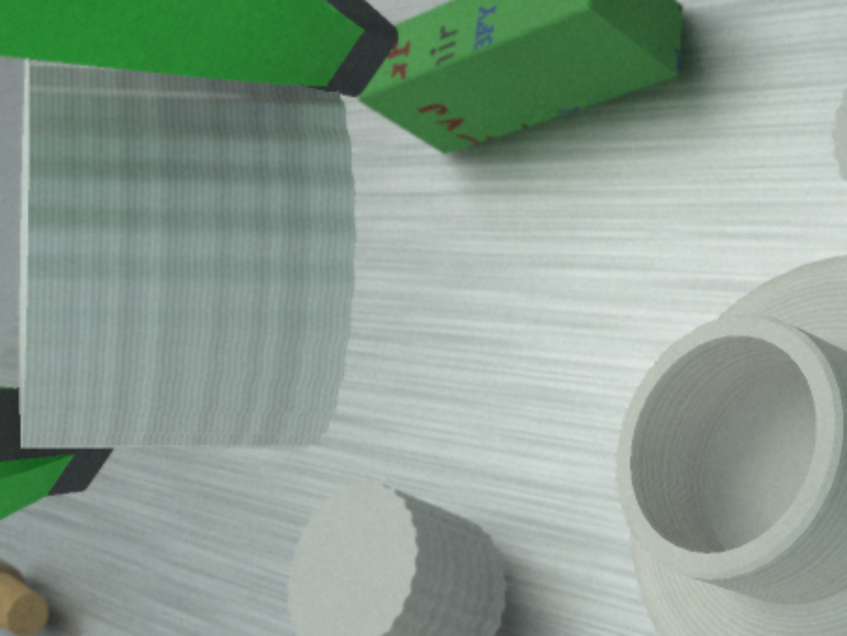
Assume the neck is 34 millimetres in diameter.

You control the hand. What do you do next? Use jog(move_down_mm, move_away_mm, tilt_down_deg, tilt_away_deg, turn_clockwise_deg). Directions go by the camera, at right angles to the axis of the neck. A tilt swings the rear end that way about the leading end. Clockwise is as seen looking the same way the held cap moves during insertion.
jog(2.5, 1.1, -21, -20, 0)
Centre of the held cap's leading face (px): (309, 252)
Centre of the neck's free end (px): (718, 442)
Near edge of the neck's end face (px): (821, 485)
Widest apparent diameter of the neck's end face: 262 px
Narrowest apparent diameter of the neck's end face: 208 px
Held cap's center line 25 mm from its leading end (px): (58, 247)
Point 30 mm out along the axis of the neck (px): (549, 374)
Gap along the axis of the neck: 66.9 mm
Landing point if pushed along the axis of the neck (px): (732, 426)
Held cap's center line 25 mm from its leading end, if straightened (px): (96, 164)
